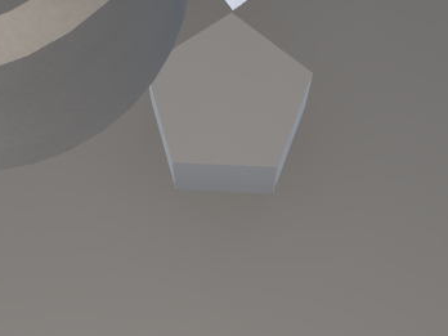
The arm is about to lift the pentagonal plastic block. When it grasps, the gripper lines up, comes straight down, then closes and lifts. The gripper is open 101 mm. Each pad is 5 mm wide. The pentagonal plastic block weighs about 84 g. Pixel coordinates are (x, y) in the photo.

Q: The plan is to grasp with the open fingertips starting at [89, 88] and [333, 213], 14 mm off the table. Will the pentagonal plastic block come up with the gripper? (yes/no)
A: yes
